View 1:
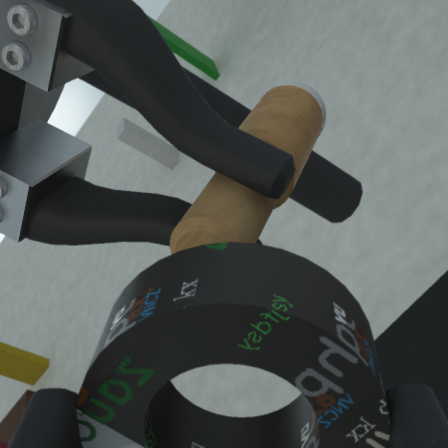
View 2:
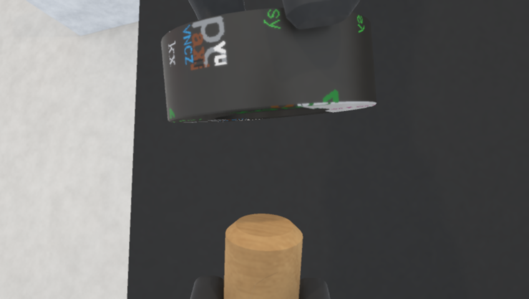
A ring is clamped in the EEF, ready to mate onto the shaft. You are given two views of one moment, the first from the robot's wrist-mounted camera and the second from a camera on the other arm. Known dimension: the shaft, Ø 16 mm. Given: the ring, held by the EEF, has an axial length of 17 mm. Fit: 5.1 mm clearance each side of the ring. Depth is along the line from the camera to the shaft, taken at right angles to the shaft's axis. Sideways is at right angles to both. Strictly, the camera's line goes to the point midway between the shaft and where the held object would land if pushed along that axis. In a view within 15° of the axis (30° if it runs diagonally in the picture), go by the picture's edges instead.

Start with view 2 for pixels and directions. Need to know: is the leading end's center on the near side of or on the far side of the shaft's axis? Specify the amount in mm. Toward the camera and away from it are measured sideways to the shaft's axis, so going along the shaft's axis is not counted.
Far side, 14.4 mm

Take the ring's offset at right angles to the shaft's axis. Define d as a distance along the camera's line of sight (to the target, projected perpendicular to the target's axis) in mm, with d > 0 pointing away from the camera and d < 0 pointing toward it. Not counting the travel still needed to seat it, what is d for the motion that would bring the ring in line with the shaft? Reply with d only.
-14.4

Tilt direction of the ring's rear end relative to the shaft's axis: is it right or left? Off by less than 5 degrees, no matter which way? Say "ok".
Left

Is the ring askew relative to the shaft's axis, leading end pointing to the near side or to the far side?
Near side

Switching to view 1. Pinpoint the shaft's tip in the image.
[203, 256]

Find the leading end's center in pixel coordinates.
[238, 359]

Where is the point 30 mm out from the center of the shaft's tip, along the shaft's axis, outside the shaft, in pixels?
[142, 355]

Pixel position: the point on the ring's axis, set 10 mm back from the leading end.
[234, 400]

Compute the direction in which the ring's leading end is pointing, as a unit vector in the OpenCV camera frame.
[0.05, -0.45, 0.89]

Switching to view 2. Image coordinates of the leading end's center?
[271, 114]

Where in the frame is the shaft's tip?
[264, 224]

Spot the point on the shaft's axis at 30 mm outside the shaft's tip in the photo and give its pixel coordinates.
[271, 77]

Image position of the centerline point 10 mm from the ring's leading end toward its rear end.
[268, 70]

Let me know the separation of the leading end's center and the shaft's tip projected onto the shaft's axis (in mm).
20.9 mm

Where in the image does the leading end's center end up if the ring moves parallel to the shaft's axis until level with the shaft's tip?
[267, 200]

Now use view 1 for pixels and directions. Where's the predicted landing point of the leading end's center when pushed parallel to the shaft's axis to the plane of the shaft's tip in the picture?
[268, 290]
